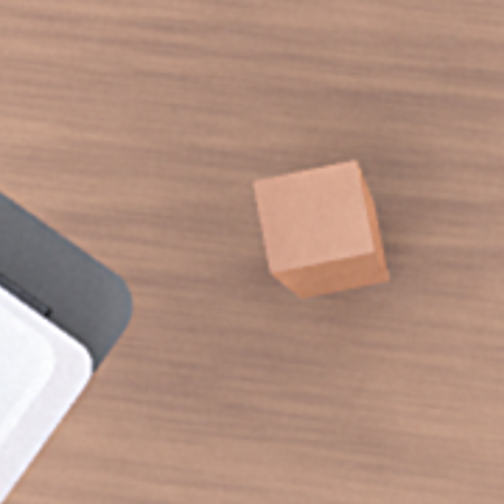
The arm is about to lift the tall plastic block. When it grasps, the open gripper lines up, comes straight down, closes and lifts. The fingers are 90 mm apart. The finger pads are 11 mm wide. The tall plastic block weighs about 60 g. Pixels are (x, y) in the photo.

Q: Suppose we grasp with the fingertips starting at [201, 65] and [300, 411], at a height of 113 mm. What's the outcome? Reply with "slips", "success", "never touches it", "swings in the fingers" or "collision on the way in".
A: never touches it
